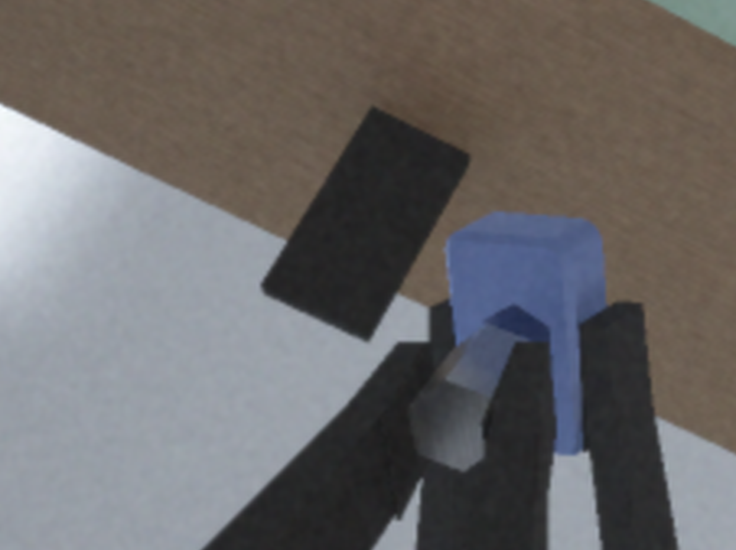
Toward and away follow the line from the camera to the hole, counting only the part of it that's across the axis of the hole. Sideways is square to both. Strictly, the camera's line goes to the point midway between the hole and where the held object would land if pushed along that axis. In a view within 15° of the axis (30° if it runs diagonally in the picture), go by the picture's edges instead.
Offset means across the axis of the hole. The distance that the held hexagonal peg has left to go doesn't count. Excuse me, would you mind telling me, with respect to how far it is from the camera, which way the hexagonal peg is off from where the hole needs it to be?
Too near the camera
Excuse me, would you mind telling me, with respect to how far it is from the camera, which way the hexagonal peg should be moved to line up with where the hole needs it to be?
Farther from the camera
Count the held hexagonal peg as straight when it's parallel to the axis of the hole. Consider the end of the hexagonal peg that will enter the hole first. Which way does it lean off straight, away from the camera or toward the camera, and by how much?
Away from the camera, 17°
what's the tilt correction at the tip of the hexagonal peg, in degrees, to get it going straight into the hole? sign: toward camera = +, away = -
+17°
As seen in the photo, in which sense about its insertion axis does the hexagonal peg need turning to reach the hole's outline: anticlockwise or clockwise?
clockwise
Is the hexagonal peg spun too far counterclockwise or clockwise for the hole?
Counterclockwise
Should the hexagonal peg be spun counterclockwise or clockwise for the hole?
Clockwise
